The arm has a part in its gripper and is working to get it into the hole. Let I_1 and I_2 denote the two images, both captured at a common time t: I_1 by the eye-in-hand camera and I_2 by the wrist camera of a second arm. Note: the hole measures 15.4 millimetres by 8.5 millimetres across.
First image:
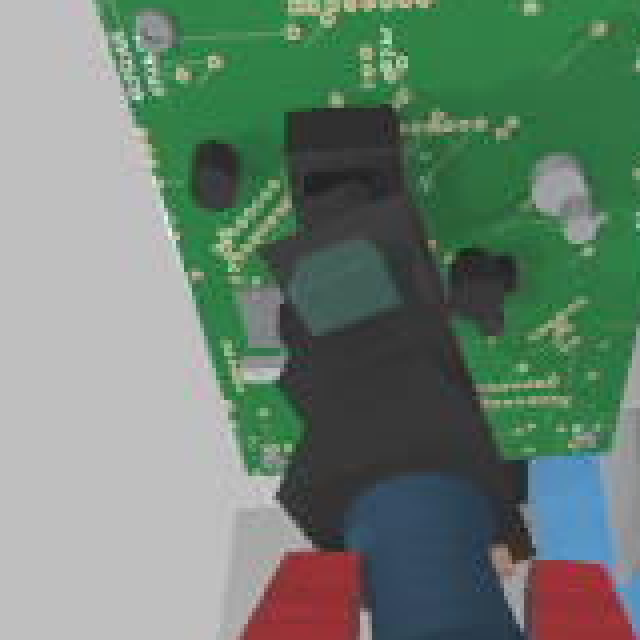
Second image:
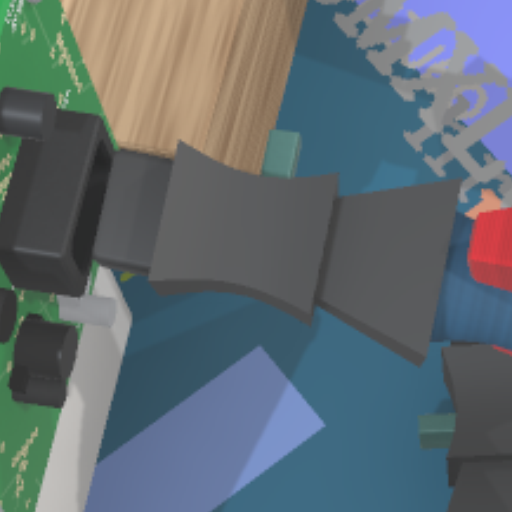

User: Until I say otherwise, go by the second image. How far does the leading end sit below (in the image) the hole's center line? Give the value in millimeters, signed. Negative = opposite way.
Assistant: 0

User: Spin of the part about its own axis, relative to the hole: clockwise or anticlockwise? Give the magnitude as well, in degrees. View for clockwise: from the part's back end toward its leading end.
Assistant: 14.9 degrees anticlockwise

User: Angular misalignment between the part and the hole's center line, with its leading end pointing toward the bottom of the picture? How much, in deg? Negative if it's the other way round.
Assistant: -2.9

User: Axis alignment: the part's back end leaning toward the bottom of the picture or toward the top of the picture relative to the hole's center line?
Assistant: down

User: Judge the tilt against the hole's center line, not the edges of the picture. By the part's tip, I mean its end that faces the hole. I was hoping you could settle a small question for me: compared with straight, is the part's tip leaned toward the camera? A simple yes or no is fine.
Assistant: Yes

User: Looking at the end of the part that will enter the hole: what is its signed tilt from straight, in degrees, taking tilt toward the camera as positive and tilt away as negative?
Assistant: 7.1°

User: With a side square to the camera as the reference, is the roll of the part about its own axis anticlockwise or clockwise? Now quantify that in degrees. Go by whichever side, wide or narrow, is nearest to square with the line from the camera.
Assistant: 7.2 degrees clockwise

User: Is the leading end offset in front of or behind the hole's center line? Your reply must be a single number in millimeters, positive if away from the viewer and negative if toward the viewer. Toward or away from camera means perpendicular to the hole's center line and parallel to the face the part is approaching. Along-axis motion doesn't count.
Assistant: 0

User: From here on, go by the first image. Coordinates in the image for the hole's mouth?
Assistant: [350, 231]

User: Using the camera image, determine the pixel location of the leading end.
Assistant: [350, 238]

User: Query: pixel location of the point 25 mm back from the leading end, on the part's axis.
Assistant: [386, 389]

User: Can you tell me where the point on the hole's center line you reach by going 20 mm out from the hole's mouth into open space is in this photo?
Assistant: [353, 349]

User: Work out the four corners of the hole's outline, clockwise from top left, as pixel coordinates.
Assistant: [306, 175], [381, 171], [389, 280], [323, 284]

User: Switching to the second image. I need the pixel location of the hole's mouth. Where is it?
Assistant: [92, 207]

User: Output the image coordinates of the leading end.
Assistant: [106, 207]

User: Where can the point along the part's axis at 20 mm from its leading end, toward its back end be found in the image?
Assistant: [262, 239]

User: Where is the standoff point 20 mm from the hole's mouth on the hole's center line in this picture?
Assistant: [247, 231]

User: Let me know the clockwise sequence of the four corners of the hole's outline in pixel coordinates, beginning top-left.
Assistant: [100, 139], [112, 168], [84, 275], [71, 249]

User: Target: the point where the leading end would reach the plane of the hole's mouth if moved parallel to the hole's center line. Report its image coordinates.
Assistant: [93, 205]

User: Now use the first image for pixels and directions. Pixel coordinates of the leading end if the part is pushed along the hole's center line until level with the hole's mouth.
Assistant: [350, 228]

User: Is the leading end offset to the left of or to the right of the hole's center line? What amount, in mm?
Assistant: 0 mm

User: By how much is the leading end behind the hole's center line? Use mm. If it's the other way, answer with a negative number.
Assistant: 0

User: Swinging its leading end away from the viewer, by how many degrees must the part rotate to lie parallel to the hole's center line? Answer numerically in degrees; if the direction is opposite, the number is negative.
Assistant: -0.7
